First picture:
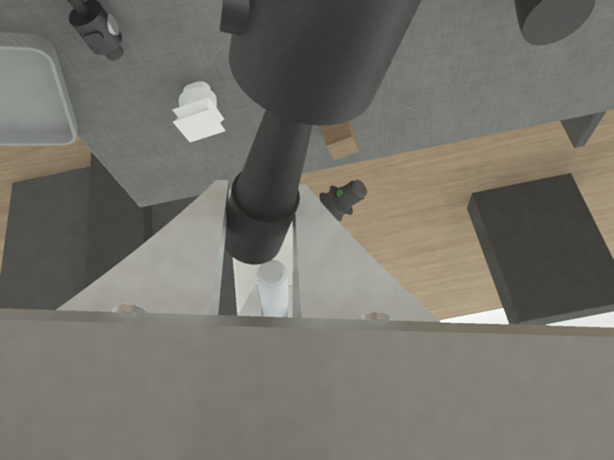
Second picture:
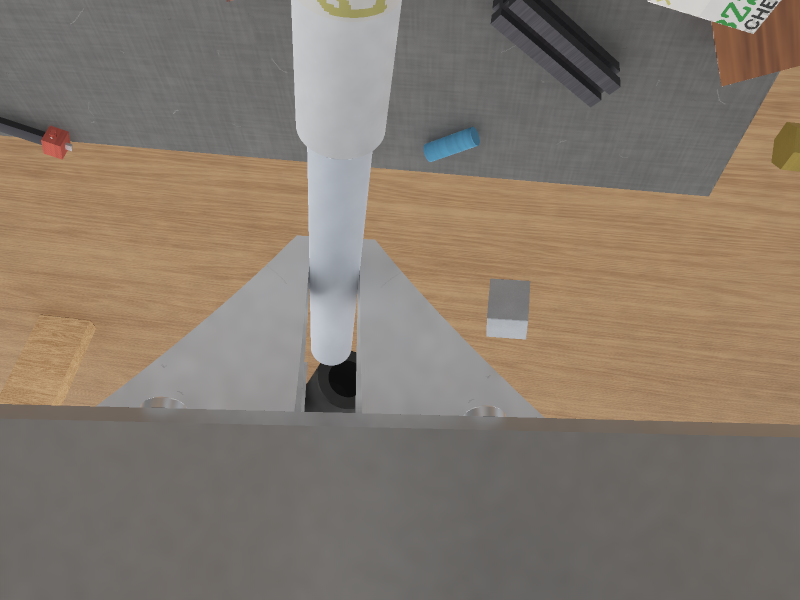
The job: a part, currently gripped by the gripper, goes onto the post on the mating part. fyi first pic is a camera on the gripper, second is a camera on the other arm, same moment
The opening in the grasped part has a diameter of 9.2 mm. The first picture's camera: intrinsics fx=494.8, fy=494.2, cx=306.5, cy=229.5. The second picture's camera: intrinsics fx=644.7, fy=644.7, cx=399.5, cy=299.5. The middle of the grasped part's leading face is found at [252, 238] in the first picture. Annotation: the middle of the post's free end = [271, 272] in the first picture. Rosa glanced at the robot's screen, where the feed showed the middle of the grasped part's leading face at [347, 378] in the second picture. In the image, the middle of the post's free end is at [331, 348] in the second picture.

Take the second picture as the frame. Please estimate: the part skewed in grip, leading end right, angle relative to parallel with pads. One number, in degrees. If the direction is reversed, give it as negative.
+8
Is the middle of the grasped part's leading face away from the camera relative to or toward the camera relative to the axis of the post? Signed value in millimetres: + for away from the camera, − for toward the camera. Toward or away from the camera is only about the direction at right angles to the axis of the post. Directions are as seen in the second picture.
+1.2
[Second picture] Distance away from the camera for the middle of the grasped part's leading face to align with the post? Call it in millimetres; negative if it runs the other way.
-1.2
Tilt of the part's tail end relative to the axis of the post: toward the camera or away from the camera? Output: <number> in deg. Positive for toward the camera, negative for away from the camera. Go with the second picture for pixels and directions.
-3
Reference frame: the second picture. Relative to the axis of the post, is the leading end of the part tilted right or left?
right
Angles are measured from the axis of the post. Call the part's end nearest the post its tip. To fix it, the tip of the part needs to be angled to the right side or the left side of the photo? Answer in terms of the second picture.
It needs to be angled to the left side.
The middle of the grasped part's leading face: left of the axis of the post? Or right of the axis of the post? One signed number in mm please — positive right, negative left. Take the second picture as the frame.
+4.1
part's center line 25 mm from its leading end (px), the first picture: [270, 177]
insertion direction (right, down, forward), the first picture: [-0.02, 0.47, 0.88]
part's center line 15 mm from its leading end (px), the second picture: [332, 397]
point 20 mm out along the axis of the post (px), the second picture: [329, 384]
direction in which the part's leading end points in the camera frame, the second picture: [0.33, -0.42, -0.85]
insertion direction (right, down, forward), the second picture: [0.11, -0.50, -0.86]
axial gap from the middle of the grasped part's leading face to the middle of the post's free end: 18.4 mm
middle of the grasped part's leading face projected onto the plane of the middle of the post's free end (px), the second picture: [350, 345]
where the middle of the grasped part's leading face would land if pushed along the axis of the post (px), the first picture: [257, 268]
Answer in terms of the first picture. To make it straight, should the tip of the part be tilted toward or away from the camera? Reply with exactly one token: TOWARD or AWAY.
AWAY
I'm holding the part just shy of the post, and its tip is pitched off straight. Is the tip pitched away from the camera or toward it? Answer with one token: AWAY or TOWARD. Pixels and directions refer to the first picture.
TOWARD
